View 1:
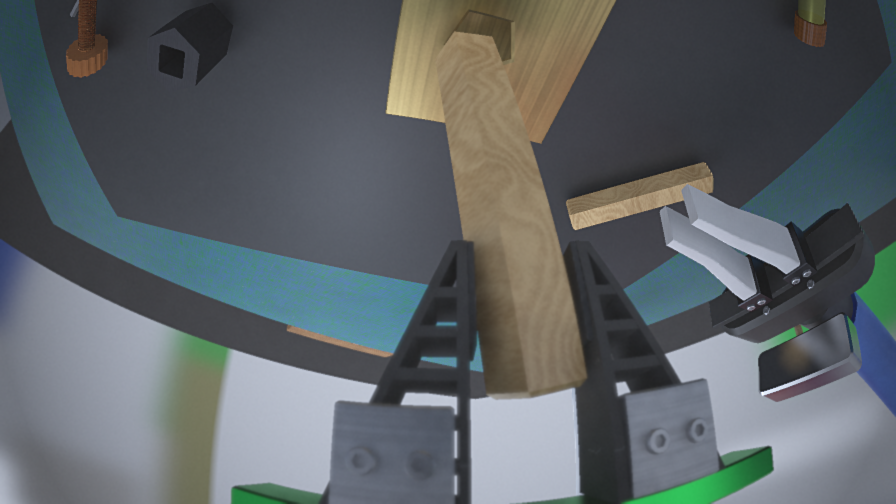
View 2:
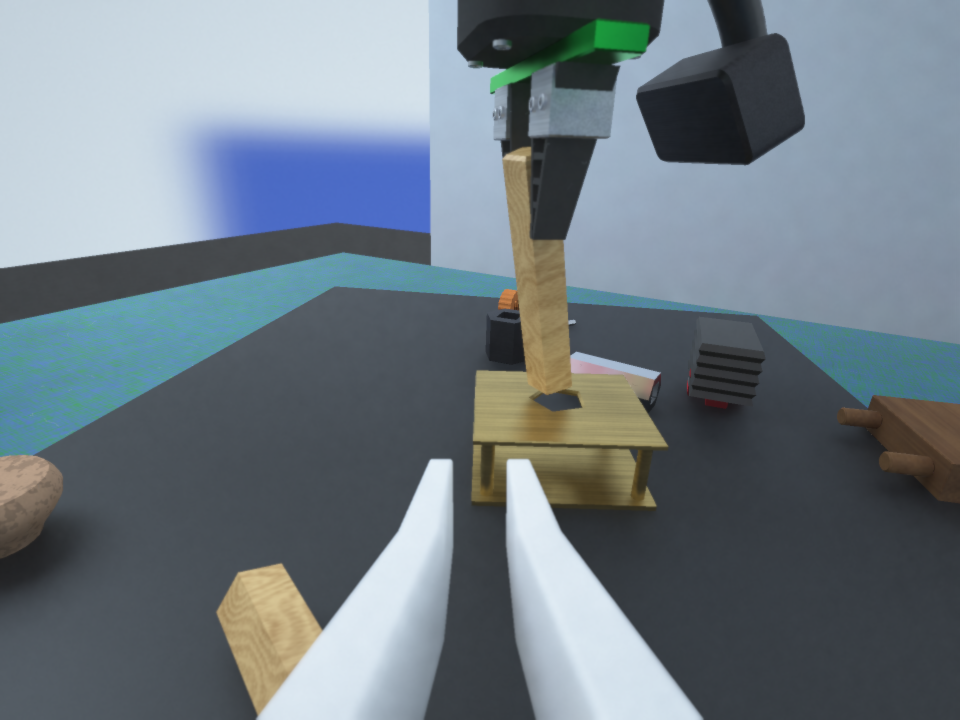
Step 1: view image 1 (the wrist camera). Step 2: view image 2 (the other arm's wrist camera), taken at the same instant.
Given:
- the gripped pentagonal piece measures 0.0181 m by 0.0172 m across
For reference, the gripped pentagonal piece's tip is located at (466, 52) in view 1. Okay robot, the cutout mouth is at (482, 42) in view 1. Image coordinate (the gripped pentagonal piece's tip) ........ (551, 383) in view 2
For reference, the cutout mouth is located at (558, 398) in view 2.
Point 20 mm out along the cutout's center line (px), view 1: (488, 70)
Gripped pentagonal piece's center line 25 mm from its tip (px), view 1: (481, 108)
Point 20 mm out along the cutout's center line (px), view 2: (562, 352)
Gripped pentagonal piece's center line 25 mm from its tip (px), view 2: (546, 330)
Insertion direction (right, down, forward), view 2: [-0.03, 0.93, 0.37]
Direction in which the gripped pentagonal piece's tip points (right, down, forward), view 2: [0.14, 0.84, 0.52]
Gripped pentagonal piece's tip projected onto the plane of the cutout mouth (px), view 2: (550, 393)
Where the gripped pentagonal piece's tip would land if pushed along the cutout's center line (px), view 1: (465, 46)

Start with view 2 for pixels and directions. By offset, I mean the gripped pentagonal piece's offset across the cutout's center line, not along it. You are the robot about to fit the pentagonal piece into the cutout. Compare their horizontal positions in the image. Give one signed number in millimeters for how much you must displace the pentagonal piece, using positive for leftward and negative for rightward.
-3.5 mm

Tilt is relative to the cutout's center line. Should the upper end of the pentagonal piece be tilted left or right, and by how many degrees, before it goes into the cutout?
Right, 8 degrees

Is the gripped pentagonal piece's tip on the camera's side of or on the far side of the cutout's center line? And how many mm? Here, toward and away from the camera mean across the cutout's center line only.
4.1 mm to the far side

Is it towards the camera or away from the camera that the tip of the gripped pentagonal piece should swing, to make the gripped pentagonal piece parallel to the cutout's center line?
Towards

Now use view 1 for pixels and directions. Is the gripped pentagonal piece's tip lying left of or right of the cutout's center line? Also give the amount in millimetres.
5.3 mm left
